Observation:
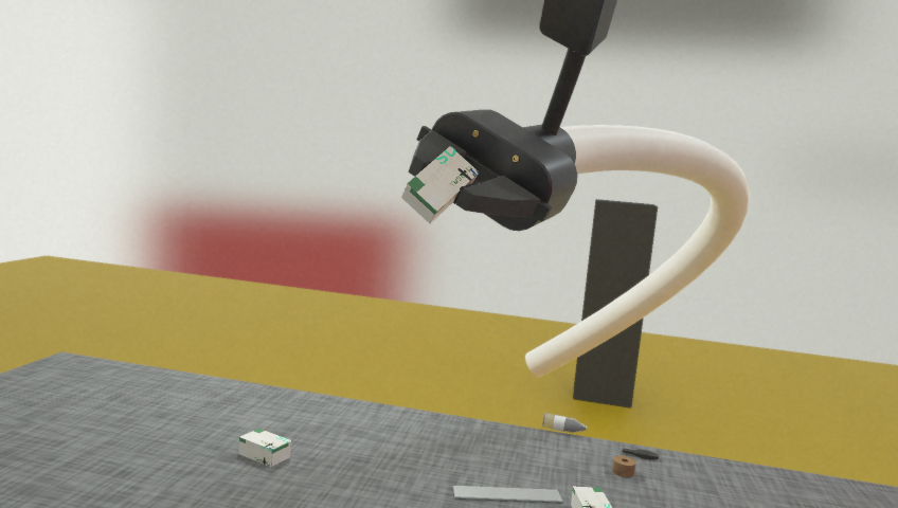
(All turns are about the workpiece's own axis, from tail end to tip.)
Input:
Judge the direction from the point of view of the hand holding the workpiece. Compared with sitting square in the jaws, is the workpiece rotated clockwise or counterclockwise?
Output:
Counterclockwise
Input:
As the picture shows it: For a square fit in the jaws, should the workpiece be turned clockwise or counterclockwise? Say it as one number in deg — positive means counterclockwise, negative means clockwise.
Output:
15
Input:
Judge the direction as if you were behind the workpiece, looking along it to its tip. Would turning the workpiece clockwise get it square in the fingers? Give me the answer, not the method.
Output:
Yes
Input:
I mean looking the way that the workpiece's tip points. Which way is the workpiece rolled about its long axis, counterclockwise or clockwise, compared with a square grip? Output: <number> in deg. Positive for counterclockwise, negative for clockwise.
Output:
15
